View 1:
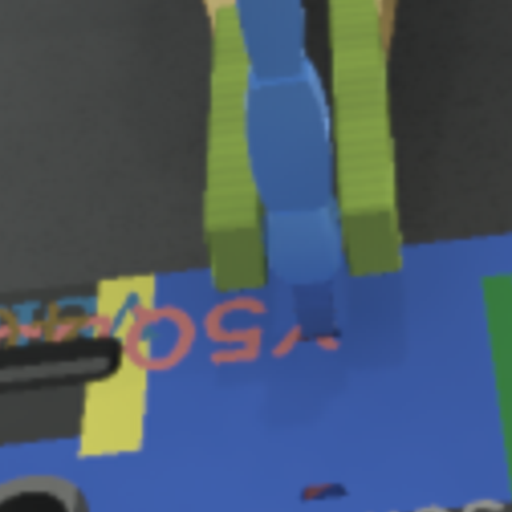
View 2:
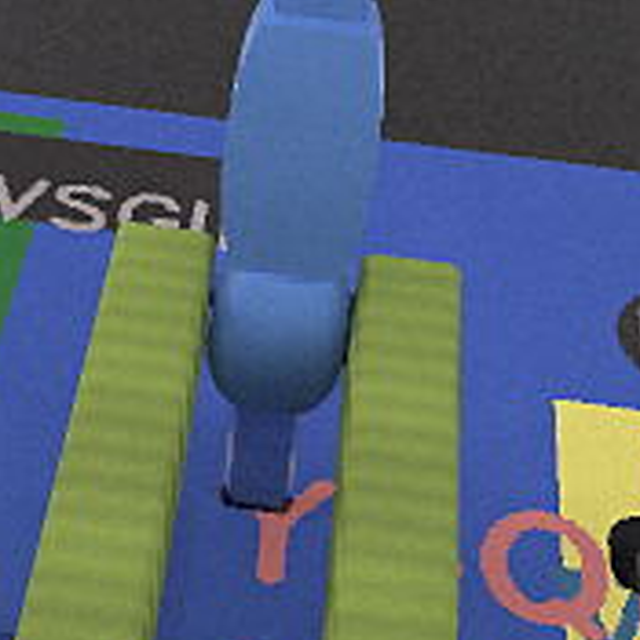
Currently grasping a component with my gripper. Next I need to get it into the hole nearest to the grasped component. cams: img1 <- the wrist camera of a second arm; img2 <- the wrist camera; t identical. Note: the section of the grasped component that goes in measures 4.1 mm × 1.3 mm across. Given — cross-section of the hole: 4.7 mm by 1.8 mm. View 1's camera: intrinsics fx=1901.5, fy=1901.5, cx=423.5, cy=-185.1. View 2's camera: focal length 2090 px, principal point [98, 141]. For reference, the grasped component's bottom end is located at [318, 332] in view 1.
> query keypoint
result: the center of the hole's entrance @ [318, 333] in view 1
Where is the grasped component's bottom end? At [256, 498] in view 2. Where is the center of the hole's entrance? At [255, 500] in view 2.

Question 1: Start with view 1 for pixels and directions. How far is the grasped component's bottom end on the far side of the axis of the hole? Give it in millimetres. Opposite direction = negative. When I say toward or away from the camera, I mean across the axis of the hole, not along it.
0.0
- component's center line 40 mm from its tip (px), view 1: [272, 26]
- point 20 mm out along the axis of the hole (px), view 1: [296, 187]
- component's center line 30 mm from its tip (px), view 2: [309, 82]
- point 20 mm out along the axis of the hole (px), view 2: [289, 236]
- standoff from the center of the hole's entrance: 0.2 mm
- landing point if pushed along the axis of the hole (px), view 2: [255, 500]
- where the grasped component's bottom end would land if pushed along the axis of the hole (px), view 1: [318, 333]
